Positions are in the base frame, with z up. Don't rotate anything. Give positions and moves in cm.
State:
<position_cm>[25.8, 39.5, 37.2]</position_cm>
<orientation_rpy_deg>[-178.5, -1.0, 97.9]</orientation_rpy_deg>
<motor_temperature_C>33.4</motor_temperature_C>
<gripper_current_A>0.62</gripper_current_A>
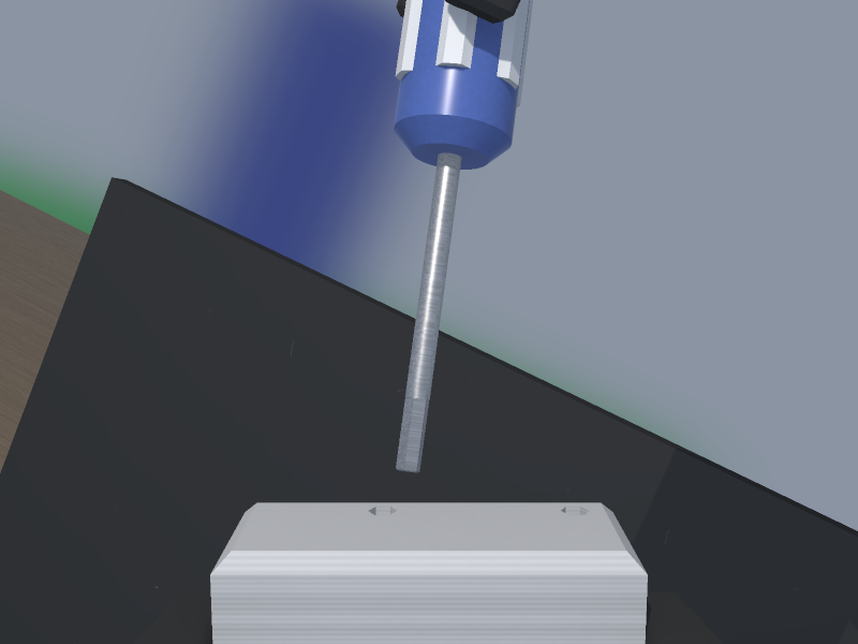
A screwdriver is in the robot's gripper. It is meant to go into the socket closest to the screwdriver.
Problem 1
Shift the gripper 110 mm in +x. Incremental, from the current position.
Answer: [11.0, 0.0, 0.0]
